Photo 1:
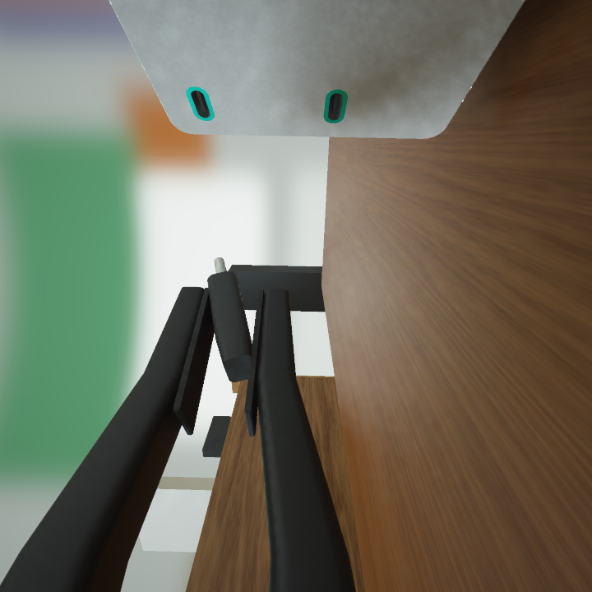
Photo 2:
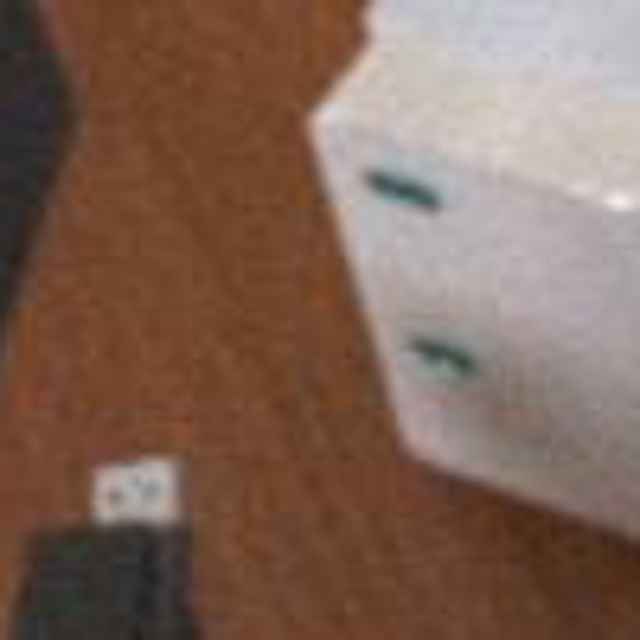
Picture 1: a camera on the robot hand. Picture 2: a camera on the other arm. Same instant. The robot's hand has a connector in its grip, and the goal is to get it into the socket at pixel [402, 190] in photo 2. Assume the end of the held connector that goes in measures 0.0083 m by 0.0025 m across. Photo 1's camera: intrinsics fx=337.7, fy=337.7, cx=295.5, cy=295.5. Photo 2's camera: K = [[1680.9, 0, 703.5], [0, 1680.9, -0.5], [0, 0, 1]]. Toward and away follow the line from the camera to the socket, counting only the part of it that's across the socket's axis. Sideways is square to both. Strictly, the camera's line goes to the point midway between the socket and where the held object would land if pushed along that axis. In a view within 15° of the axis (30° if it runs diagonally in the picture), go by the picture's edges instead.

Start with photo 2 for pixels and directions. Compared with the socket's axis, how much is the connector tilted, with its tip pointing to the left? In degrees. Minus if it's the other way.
35

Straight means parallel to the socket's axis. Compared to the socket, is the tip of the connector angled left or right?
Left.

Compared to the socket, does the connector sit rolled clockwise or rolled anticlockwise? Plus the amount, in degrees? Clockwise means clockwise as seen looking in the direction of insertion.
clockwise, 1 deg

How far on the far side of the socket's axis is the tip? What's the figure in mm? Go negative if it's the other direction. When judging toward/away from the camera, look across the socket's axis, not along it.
10.4

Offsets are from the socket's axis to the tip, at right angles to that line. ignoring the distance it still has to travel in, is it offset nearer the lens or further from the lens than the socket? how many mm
further from the lens, 10.4 mm
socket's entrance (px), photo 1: [200, 104]
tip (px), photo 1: [221, 268]
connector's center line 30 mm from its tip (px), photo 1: [239, 366]
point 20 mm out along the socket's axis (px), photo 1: [193, 176]
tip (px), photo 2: [136, 467]
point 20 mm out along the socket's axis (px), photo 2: [311, 322]
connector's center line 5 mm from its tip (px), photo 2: [135, 514]
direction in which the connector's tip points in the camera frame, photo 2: [-0.15, -0.86, 0.49]
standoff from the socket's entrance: 39.7 mm
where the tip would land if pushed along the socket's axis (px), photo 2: [333, 195]
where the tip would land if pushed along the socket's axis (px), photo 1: [231, 134]

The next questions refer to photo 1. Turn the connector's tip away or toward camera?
toward

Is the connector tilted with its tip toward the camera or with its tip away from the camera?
It's tilted 34° with its tip away from the camera.
